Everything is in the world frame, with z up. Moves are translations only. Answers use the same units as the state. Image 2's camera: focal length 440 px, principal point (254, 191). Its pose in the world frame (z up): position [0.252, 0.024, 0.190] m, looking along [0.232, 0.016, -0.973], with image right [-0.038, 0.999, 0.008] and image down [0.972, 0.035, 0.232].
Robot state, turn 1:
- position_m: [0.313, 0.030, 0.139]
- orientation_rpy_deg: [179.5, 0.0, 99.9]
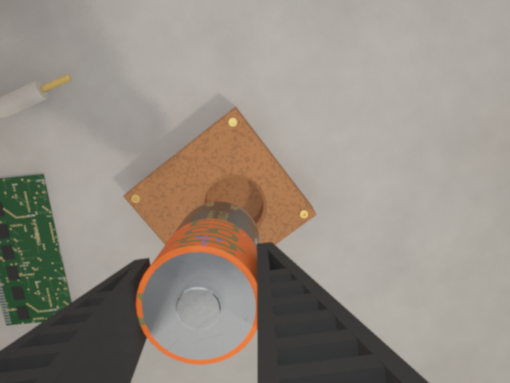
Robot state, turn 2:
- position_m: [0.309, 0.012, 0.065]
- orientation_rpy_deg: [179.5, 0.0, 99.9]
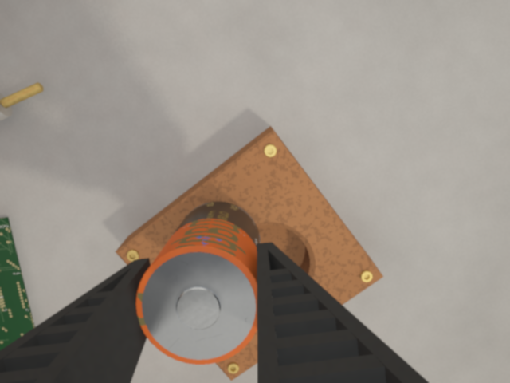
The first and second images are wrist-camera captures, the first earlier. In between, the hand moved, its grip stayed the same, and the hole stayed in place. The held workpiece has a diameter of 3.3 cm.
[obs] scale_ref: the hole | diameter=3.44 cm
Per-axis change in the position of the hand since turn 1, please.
[-0.004, -0.018, -0.074]
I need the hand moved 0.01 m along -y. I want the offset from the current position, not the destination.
[0.000, -0.010, 0.000]
